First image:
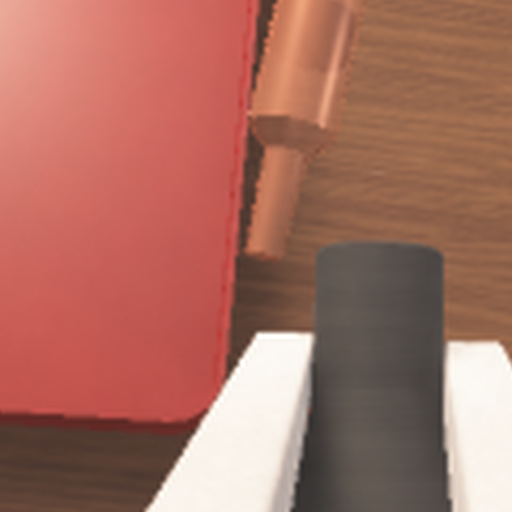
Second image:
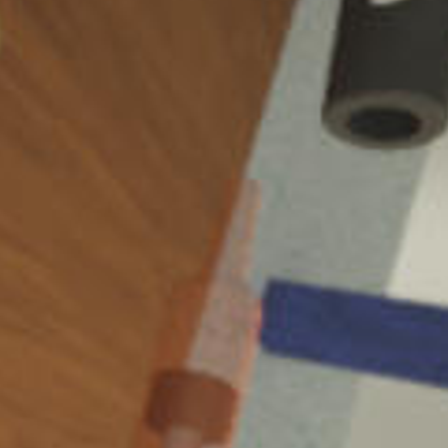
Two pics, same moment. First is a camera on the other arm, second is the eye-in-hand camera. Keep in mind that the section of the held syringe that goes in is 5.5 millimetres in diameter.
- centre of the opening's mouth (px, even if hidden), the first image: (380, 252)
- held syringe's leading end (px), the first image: (263, 256)
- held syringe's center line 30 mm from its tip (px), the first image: (314, 31)
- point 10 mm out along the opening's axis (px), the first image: (382, 159)
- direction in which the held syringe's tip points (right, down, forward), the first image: [-0.19, 0.94, -0.28]
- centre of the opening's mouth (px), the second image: (383, 124)
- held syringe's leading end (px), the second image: (243, 185)
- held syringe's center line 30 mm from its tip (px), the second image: (190, 411)
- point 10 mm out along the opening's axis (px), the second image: (368, 216)
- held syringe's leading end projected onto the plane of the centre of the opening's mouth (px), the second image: (246, 169)
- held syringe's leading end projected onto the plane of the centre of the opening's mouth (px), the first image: (262, 274)

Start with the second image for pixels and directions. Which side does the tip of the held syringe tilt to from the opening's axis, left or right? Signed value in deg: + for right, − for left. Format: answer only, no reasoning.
+2

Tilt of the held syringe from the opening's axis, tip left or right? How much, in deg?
right, 2°

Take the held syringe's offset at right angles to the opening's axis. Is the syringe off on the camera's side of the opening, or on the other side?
the other side

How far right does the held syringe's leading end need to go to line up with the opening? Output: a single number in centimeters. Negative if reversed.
+1.43

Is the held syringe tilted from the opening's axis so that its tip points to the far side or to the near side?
far side

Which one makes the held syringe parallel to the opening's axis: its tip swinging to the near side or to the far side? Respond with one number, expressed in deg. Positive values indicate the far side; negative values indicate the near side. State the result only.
-9
